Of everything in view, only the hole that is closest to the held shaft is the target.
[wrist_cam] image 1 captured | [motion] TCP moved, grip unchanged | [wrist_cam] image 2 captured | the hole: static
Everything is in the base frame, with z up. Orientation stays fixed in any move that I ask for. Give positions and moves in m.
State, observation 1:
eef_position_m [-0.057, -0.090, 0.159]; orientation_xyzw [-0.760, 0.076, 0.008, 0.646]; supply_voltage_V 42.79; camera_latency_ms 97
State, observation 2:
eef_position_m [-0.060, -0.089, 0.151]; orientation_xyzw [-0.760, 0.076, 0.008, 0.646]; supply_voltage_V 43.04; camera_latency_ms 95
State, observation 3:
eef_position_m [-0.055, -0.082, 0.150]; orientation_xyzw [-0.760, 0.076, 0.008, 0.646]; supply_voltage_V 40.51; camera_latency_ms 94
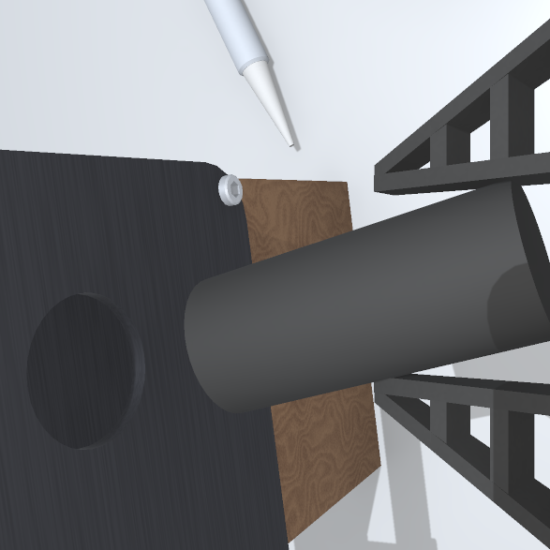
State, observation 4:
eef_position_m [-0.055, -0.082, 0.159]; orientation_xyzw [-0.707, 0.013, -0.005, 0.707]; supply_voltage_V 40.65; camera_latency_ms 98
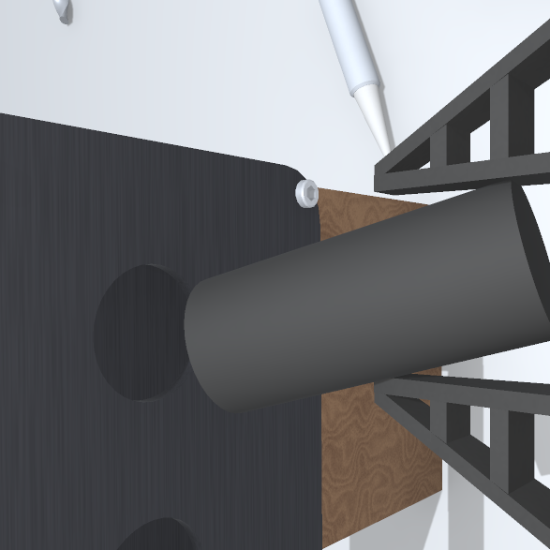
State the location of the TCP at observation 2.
[-0.060, -0.089, 0.151]
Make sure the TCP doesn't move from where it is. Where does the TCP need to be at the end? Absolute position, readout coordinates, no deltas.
[-0.055, -0.082, 0.159]
